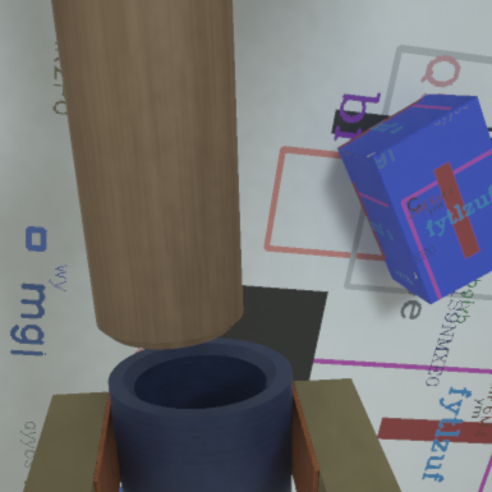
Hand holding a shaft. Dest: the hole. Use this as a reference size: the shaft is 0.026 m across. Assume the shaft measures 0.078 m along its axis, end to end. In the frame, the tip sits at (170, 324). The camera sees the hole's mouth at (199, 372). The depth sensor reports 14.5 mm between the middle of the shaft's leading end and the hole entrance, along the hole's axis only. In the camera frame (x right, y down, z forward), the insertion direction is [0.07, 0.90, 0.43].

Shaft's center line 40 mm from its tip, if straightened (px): (150, 77)

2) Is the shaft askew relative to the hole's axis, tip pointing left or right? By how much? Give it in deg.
0 degrees
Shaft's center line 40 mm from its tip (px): (148, 77)
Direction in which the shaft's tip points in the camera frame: [0.08, 0.89, 0.44]
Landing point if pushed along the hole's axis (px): (176, 396)

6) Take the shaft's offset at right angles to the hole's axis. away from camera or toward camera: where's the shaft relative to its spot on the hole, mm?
toward camera, 10.0 mm

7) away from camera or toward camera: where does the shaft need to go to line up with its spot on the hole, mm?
away from camera, 10.0 mm
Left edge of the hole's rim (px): (133, 377)
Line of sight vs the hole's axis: 65 degrees
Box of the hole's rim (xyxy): [133, 346, 266, 403]
